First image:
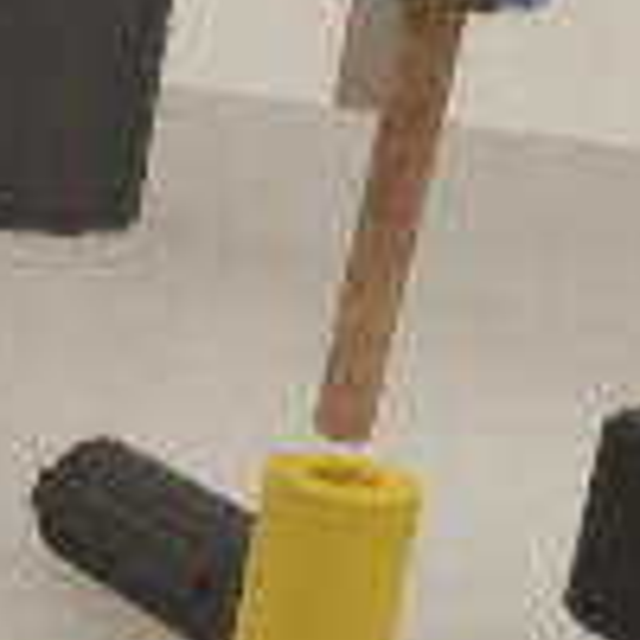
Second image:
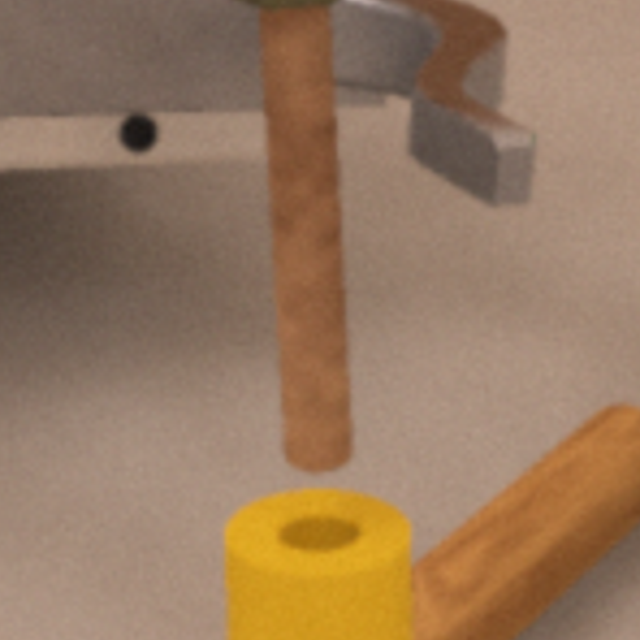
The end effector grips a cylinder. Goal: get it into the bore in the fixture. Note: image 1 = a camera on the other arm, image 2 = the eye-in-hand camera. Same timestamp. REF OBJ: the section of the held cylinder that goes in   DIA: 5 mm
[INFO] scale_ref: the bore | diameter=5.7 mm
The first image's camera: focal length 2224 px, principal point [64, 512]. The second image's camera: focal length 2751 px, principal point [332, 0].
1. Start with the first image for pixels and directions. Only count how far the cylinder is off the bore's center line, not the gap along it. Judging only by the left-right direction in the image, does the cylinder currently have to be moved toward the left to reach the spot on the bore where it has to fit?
No

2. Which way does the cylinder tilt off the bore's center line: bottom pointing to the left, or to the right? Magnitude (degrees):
2.1° left

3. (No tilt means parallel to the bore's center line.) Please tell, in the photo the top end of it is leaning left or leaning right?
right

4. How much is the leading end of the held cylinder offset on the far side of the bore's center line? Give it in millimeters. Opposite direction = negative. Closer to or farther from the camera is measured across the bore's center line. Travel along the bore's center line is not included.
-3.0
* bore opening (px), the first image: [344, 475]
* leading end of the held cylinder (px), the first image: [340, 436]
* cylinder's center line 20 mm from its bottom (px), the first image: [393, 197]
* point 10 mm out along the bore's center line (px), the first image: [365, 360]
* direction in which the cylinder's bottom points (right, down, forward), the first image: [-0.17, 0.93, 0.32]
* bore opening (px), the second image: [318, 531]
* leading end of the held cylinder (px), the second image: [319, 459]
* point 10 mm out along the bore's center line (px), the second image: [316, 402]
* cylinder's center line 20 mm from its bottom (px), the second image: [305, 199]
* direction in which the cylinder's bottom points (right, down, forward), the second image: [0.05, 0.96, 0.28]
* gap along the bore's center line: 4.1 mm
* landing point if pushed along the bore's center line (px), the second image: [319, 511]
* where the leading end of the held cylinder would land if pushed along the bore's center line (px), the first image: [331, 483]

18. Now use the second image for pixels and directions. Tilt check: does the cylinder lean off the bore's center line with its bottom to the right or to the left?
right
